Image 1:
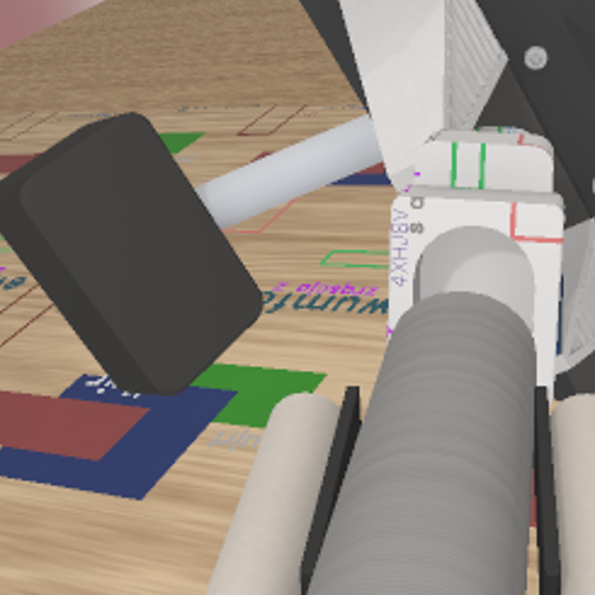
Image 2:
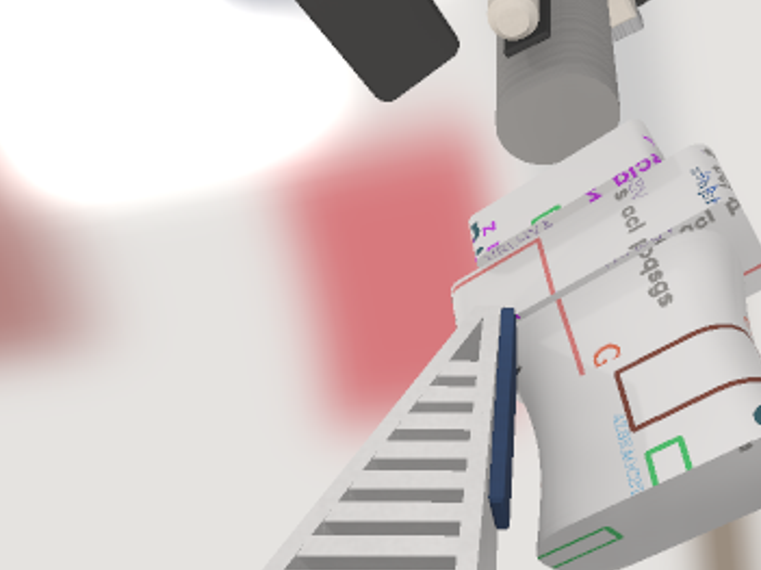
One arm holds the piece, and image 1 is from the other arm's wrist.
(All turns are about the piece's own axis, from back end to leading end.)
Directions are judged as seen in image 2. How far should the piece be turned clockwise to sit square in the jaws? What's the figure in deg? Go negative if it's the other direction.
30
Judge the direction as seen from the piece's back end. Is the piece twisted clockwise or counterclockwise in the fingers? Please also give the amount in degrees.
counterclockwise, 30°
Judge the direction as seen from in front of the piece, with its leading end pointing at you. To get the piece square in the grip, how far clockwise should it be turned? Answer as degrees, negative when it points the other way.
-30
